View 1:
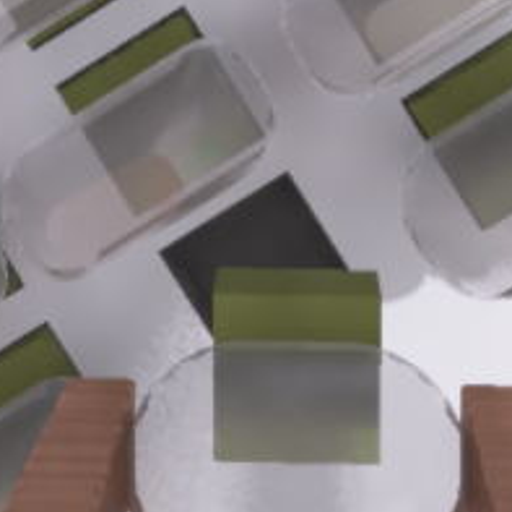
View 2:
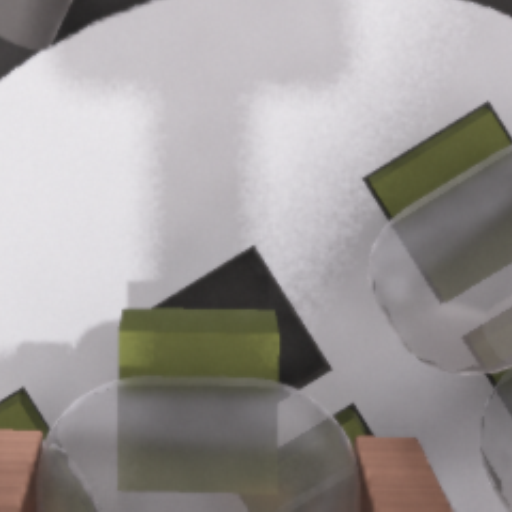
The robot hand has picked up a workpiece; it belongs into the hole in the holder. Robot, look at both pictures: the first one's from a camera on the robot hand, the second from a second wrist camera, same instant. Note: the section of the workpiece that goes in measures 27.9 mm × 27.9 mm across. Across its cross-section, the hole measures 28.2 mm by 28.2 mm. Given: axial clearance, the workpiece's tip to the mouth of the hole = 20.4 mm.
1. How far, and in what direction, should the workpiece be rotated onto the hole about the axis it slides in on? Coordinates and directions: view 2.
32 degrees counterclockwise

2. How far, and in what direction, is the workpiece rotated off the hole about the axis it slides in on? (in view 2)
32 degrees clockwise

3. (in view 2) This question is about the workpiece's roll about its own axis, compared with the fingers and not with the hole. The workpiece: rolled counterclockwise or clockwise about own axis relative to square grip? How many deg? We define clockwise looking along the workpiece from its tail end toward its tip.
0 deg

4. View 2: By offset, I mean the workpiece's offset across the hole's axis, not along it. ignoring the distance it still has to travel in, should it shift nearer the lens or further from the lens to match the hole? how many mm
further from the lens, 3.0 mm

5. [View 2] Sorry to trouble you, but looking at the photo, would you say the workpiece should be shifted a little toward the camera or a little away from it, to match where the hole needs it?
away
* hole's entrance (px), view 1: (263, 276)
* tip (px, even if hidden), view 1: (297, 344)
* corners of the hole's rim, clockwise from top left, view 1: (164, 253), (285, 177), (362, 300), (240, 375)
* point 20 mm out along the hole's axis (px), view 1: (259, 327)
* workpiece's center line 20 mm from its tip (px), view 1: (296, 410)
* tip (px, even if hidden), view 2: (198, 380)
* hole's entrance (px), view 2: (230, 345)
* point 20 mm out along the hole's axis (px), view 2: (233, 395)
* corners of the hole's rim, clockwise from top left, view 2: (135, 322), (252, 251), (326, 368), (209, 439)
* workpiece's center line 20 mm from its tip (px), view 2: (197, 441)
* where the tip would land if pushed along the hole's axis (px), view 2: (198, 331)
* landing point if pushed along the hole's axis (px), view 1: (296, 291)

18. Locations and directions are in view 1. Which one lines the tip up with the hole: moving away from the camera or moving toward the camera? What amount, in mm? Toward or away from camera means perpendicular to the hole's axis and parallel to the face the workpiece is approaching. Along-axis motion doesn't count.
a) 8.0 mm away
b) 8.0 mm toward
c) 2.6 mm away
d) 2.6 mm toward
d

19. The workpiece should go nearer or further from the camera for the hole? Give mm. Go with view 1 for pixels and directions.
Nearer, 2.6 mm.

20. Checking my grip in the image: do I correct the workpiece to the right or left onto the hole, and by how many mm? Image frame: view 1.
Left, 6.6 mm

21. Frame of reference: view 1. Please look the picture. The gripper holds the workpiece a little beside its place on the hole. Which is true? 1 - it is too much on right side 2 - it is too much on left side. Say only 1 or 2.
1
